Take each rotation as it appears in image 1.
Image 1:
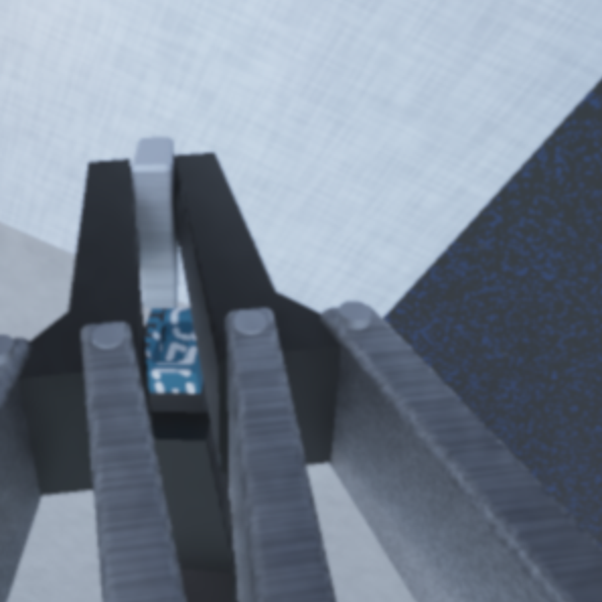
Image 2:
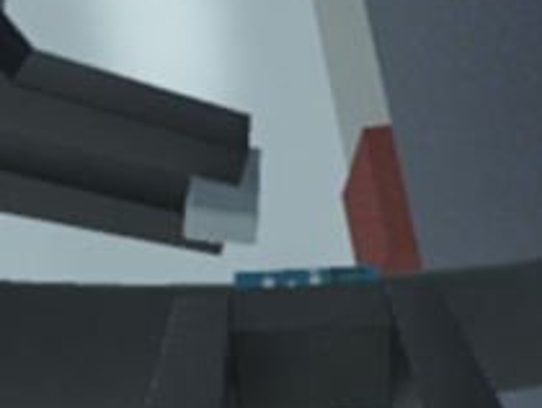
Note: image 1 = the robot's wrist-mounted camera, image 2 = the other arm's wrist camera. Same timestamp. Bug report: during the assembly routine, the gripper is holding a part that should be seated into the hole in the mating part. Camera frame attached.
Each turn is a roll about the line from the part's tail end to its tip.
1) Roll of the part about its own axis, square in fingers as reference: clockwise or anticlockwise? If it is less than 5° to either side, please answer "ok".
Clockwise
